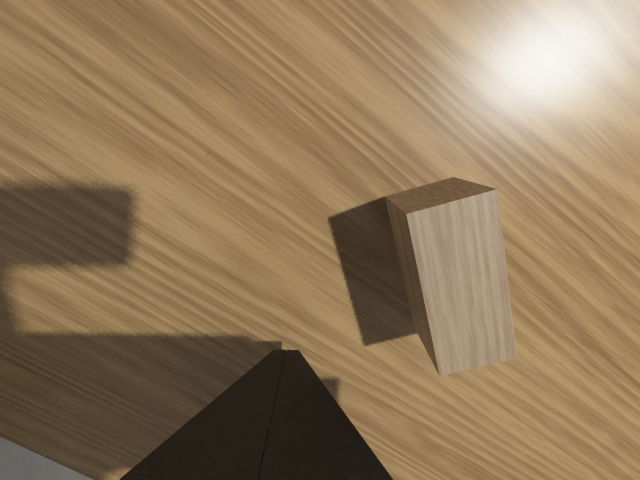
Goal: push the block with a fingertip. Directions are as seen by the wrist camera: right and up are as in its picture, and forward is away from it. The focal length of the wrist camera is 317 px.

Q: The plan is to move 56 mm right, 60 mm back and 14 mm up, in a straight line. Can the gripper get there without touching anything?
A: Yes
